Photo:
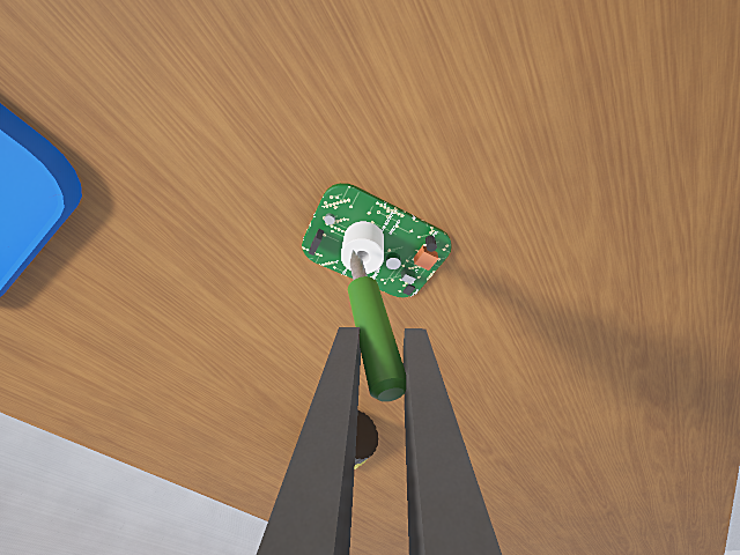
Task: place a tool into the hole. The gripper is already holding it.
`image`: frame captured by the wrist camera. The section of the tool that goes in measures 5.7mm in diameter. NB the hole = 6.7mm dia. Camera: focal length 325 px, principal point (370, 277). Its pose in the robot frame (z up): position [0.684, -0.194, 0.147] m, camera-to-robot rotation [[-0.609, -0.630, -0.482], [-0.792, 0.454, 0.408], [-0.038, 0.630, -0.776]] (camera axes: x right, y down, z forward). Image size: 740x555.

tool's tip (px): (353, 250)
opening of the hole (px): (362, 257)
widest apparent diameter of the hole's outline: 14 px
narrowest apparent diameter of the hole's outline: 12 px
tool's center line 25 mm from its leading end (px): (363, 290)
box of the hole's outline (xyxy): [355, 251, 369, 263]
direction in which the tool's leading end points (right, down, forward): [-0.20, -0.68, 0.71]
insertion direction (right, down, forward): [0.04, -0.63, 0.78]
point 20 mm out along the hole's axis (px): (359, 285)
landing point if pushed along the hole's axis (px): (354, 242)
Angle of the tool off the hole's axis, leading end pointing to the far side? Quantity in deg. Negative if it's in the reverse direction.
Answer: -2.9
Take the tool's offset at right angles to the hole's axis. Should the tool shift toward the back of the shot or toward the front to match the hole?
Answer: Toward the back
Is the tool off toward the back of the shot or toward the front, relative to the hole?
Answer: Toward the front
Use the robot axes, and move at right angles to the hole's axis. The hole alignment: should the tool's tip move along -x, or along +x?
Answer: -x
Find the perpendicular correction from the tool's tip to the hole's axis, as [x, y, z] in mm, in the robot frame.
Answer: [-8.5, 2.1, 0.0]
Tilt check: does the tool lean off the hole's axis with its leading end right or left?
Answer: left
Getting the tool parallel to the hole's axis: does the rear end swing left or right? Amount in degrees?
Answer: 14.1° left
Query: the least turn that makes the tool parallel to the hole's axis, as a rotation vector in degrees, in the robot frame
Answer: [-8, 12, 0]
